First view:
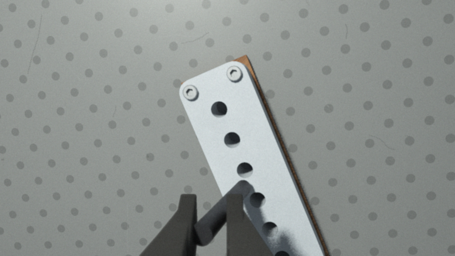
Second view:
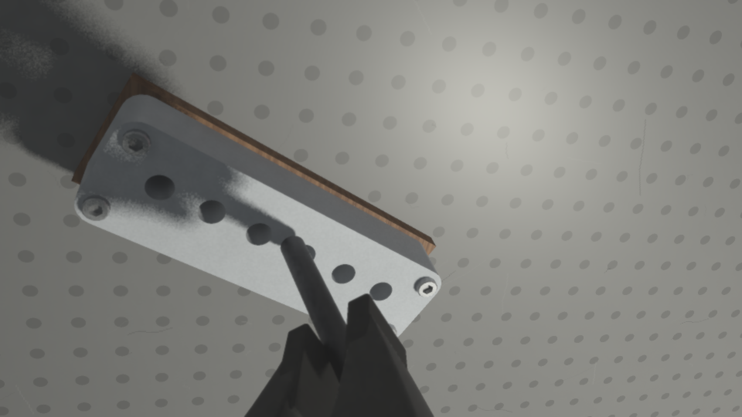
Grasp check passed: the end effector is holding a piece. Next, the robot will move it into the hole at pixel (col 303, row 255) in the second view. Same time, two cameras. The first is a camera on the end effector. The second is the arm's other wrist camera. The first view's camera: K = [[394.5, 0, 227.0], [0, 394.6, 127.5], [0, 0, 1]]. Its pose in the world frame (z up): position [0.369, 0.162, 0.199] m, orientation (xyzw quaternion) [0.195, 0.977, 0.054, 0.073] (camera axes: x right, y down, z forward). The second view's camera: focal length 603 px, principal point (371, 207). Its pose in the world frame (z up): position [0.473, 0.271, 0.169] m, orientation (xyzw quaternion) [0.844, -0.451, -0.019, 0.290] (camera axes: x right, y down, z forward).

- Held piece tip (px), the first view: (243, 187)
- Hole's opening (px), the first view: (244, 170)
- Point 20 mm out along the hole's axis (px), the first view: (240, 182)
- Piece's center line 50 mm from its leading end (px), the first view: (211, 222)
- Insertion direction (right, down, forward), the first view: [0.12, -0.13, 0.98]
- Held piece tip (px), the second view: (292, 246)
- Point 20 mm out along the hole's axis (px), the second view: (313, 298)
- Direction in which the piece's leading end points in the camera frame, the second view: [-0.35, -0.47, 0.81]
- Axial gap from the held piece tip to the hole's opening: 4 mm
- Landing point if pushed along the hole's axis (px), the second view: (290, 238)
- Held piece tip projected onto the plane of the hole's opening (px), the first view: (244, 185)
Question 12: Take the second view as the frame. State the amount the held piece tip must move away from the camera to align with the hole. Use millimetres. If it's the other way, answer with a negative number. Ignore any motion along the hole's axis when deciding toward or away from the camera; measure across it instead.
7
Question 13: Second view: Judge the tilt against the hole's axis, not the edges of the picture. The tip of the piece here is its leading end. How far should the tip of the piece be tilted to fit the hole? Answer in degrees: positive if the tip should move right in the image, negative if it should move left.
+8°
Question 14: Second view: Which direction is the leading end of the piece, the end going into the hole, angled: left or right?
left
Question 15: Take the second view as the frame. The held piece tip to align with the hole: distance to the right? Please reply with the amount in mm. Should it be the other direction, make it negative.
2
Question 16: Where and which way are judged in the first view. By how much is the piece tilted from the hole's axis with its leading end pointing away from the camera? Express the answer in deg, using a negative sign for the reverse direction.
1
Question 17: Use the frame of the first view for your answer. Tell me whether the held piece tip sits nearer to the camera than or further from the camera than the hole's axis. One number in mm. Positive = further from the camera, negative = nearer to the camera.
7
